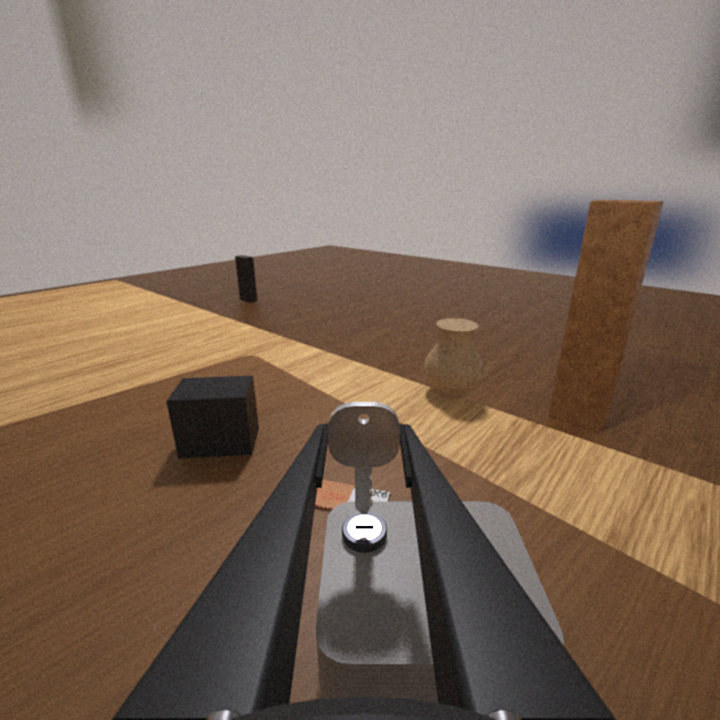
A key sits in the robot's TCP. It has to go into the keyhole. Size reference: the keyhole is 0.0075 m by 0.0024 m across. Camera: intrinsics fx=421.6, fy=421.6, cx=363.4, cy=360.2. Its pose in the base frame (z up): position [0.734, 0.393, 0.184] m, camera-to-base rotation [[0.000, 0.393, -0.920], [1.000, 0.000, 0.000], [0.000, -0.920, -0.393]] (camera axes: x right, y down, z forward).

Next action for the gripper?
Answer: It's lined up and straight, so guide it straight in.

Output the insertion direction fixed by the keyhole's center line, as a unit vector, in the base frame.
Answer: [0.00, 0.00, -1.00]

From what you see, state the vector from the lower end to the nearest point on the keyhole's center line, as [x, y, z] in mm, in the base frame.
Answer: [0.0, 0.0, 0.0]

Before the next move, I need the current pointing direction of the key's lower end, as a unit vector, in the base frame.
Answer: [0.00, 0.01, -1.00]

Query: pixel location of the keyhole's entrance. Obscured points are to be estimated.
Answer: (364, 527)

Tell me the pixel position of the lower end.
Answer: (364, 512)

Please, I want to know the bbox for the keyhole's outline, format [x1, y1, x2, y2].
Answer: [355, 524, 373, 529]

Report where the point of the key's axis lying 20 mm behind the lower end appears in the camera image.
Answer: (364, 470)

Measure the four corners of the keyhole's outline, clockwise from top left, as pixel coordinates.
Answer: (355, 524), (373, 524), (373, 529), (355, 529)

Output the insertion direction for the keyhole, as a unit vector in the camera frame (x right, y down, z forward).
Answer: [0.00, 0.92, 0.39]

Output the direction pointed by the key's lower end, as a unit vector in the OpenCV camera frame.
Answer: [0.01, 0.92, 0.39]

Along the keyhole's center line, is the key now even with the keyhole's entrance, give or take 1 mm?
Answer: No

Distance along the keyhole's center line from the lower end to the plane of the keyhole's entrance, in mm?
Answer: 7.5 mm

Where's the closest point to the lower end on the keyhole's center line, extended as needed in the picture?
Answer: (364, 512)

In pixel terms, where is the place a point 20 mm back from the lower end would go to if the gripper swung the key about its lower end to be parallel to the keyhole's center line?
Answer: (364, 470)

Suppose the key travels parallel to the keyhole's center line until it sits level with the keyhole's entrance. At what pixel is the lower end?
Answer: (364, 527)
